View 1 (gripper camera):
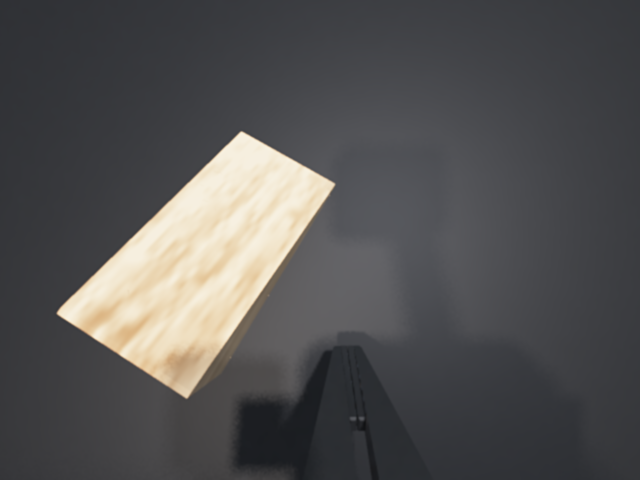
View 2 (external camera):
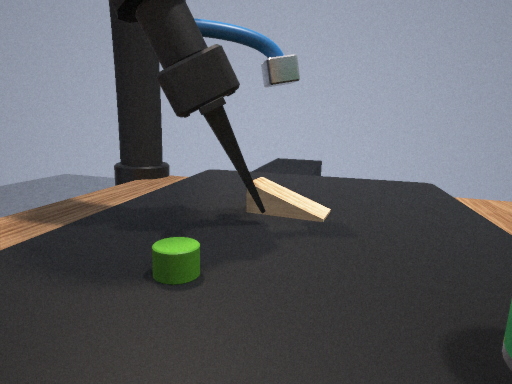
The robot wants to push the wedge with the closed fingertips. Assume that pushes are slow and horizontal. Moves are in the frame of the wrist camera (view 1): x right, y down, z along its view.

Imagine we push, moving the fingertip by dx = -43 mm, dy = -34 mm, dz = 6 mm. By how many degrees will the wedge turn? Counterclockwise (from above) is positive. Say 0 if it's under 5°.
19

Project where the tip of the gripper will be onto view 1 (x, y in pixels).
(225, 249)
